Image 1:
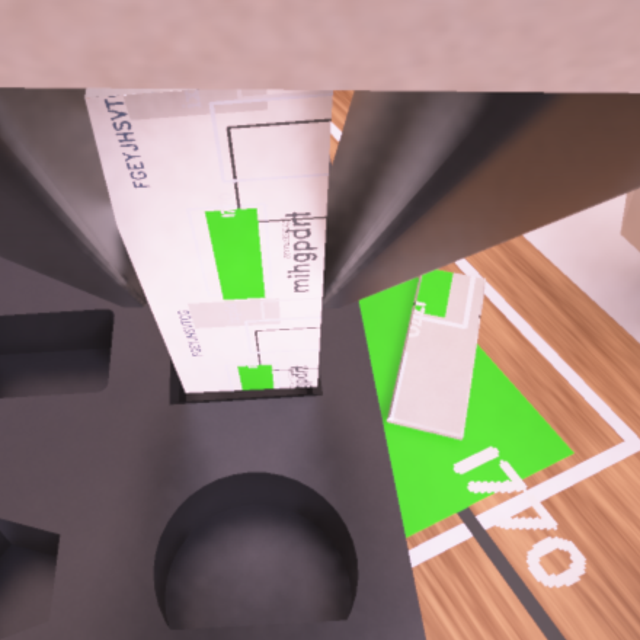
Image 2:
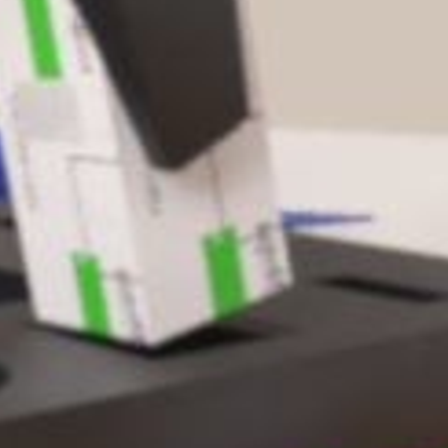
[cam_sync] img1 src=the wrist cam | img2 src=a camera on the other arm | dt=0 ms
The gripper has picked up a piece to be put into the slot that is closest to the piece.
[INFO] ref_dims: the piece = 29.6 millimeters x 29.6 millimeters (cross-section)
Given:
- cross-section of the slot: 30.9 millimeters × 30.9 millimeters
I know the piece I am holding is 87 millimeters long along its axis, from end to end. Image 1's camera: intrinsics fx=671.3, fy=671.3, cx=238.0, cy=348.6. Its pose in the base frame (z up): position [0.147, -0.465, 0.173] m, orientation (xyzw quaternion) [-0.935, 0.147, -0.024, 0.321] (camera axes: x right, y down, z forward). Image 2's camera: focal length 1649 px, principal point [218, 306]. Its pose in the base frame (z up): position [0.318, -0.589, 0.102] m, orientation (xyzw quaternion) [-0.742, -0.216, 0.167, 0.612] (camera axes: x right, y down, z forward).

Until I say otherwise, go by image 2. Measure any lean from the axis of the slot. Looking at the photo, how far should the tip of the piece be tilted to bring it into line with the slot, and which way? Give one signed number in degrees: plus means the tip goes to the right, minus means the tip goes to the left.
-10°

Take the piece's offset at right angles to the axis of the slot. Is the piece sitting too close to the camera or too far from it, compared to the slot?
Too close

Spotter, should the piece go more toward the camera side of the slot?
No

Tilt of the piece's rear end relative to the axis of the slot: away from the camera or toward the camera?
Toward

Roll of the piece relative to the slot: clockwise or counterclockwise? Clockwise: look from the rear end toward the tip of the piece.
Clockwise

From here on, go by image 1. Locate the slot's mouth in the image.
[242, 339]

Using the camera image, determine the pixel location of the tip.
[249, 331]

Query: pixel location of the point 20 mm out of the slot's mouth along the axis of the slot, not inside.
[238, 283]

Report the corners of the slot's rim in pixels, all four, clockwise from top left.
[179, 296], [300, 288], [313, 388], [178, 397]

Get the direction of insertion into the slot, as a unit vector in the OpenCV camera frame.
[0.05, 0.61, 0.79]

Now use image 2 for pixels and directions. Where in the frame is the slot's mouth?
[162, 327]

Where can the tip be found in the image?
[163, 301]

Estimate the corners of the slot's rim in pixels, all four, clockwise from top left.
[29, 324], [169, 302], [294, 330], [153, 357]

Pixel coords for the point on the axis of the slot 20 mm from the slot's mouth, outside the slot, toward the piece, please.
[163, 207]

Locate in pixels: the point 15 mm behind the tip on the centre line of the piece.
[147, 214]

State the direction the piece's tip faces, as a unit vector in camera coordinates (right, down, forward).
[0.16, 0.94, 0.30]

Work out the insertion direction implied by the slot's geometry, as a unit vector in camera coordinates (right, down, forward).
[-0.02, 0.98, 0.20]

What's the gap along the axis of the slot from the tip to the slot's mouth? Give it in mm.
4.8 mm

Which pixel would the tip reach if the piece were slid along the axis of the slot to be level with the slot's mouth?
[163, 330]

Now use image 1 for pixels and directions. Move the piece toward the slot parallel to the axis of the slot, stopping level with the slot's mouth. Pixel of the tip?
[250, 343]

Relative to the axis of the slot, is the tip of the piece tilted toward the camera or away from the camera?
Away

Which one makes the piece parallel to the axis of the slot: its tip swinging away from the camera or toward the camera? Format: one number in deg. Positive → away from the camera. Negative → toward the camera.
-12
